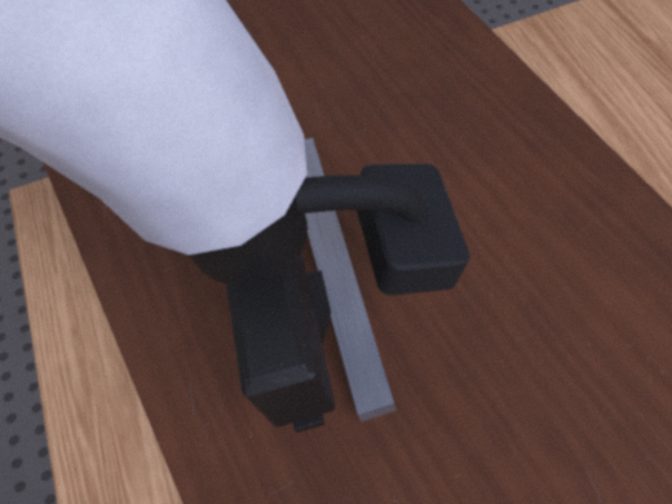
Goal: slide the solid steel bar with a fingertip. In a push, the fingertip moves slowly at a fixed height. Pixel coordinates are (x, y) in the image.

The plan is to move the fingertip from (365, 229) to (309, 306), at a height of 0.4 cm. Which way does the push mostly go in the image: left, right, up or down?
down

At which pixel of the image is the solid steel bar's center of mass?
(334, 264)

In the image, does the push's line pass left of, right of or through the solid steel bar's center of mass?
Through it

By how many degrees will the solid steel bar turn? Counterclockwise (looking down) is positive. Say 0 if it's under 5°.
0
